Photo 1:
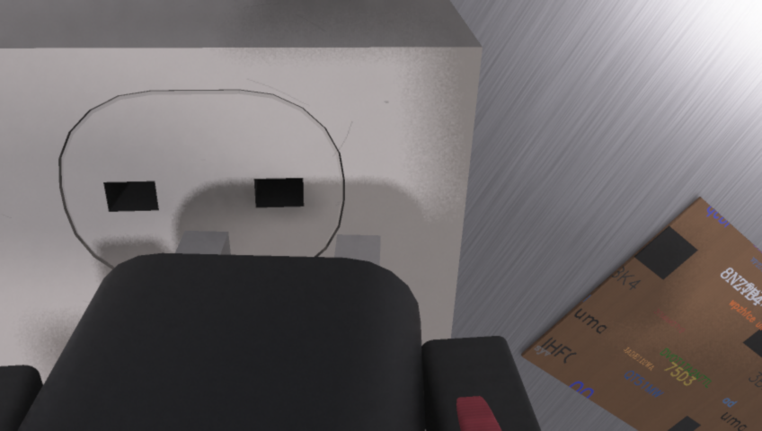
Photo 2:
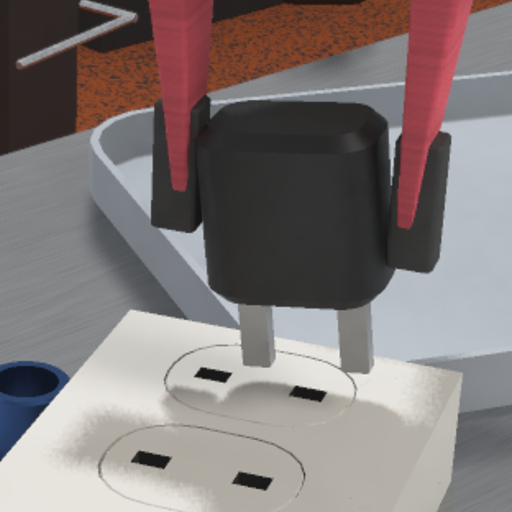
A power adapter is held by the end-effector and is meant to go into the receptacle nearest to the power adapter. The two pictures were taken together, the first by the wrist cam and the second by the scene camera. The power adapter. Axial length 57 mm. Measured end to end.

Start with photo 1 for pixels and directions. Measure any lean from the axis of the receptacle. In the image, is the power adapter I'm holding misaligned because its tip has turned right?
Yes
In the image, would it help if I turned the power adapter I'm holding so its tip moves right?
No
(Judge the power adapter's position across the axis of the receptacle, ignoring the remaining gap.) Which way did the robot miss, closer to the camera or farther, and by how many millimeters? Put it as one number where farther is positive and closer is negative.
+2 mm
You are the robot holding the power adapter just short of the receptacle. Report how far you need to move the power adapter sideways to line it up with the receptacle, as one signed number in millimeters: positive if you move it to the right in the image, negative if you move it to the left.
-12 mm
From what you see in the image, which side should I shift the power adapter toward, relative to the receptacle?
The left
